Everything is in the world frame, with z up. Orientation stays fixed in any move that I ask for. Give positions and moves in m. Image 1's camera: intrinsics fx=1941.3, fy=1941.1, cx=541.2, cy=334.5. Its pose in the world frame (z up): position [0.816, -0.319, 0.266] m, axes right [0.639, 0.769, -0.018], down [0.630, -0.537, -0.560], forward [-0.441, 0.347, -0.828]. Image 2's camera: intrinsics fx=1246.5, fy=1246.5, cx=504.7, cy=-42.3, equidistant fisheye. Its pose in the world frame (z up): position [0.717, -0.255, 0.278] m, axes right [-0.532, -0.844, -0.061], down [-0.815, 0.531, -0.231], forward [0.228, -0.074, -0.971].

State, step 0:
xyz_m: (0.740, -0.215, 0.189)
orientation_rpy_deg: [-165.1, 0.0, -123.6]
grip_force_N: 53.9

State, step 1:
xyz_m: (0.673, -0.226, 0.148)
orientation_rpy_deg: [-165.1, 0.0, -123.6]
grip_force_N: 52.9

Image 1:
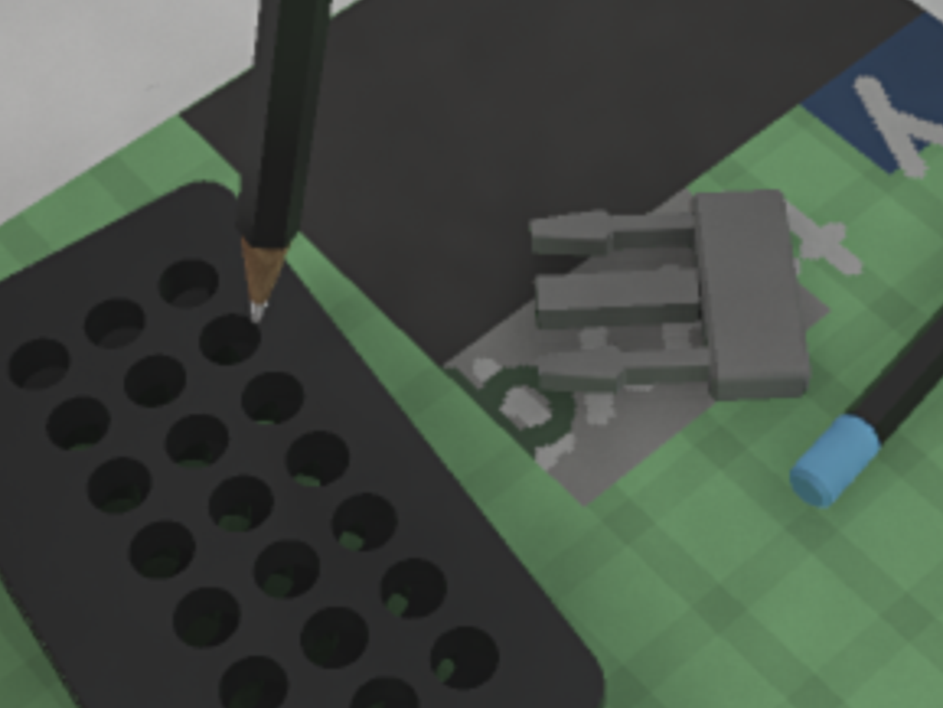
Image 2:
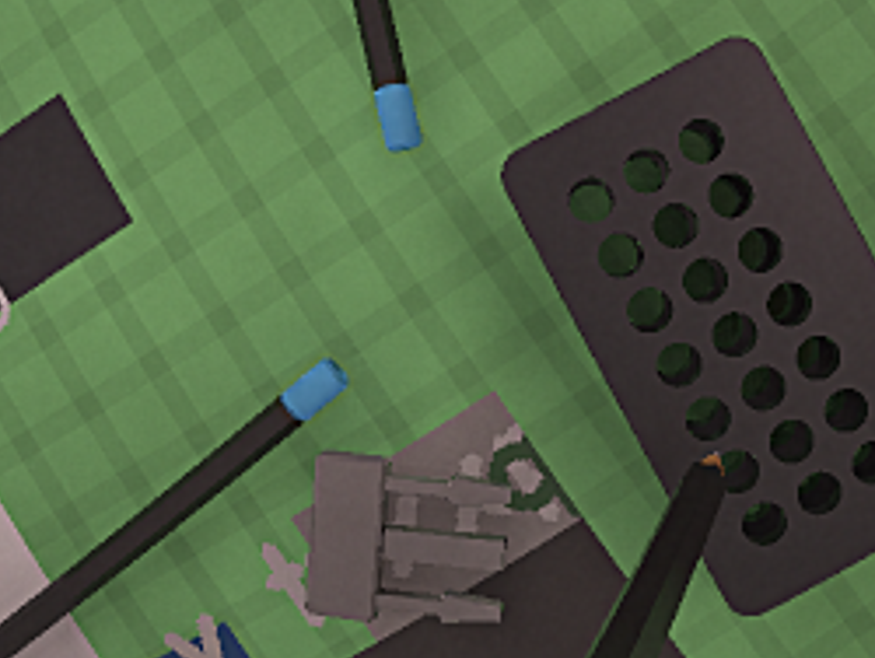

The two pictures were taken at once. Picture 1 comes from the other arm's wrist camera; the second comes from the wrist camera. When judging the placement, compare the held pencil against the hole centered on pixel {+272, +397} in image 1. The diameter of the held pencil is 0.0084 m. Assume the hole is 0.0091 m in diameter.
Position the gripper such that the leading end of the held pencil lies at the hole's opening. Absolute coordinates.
(0.678, -0.228, 0.136)
